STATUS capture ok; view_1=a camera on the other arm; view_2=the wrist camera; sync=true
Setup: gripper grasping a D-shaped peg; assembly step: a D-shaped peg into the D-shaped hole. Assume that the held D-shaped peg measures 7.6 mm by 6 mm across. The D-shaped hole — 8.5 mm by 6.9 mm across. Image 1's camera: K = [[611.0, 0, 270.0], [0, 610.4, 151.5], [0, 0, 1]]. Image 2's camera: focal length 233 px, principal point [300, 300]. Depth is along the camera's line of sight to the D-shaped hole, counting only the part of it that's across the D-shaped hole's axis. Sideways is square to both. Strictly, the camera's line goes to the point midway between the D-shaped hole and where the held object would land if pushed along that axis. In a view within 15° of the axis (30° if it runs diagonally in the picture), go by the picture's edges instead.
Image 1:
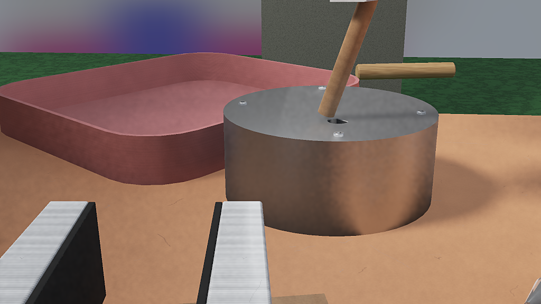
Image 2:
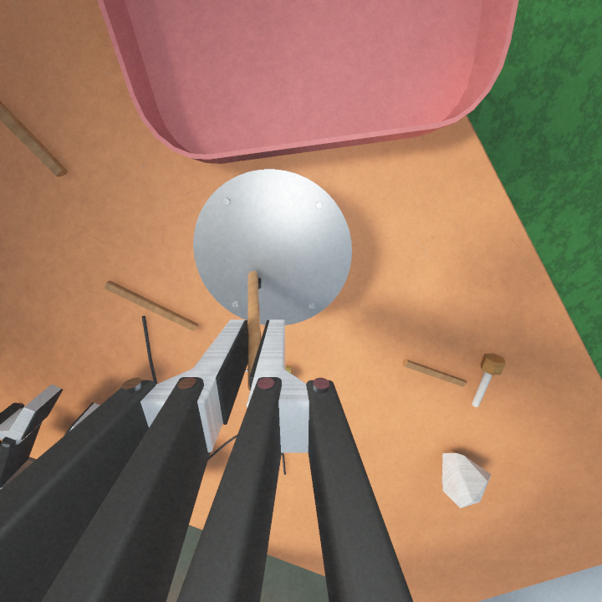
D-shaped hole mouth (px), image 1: [337, 120]
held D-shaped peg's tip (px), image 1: [326, 113]
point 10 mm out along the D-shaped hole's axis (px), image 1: [338, 98]
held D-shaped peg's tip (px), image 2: [254, 275]
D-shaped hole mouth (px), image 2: [256, 283]
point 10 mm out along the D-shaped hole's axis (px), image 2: [254, 289]
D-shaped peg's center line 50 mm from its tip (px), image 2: [256, 336]
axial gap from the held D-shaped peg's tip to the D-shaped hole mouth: 2.3 mm
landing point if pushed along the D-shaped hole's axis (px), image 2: [254, 274]
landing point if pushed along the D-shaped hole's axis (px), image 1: [325, 118]

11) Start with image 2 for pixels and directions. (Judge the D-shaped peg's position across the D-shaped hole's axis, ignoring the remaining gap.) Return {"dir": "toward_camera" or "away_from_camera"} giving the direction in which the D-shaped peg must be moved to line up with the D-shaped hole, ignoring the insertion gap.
{"dir": "away_from_camera"}

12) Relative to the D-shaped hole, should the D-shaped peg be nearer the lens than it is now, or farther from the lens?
Farther

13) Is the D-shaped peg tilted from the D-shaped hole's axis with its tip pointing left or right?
left

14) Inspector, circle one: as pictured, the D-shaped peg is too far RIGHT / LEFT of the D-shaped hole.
Left

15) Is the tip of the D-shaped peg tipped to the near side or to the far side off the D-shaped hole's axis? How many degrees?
near side, 12°

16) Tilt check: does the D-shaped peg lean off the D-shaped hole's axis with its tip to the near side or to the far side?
near side

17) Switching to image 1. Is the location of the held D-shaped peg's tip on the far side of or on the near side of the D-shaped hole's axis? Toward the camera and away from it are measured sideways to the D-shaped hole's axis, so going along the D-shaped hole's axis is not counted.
far side

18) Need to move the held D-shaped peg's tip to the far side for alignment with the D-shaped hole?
no

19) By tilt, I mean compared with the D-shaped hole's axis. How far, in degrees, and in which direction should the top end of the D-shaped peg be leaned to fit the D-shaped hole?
18° to the left

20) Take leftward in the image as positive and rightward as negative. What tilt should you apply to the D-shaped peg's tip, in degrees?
-18°
